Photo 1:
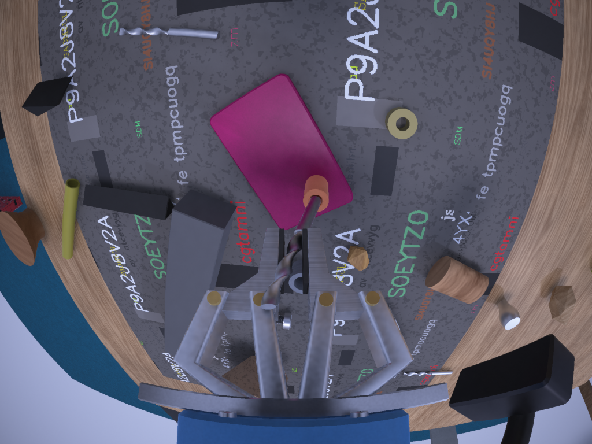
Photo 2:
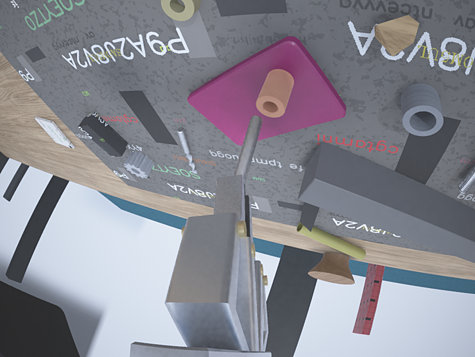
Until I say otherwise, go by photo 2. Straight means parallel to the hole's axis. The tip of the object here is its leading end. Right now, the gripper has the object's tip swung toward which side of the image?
Left

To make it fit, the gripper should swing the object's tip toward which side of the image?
Right

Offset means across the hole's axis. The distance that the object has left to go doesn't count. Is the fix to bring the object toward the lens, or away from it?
Toward the lens, 2 mm.

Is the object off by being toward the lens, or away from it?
Away from the lens, 2 mm.

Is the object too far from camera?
Yes

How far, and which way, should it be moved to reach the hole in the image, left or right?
4 mm right

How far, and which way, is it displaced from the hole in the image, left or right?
4 mm left

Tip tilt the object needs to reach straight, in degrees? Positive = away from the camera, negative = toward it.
+9°

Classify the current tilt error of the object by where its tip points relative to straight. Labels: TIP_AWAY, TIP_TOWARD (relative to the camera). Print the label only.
TIP_TOWARD

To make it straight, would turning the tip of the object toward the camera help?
No
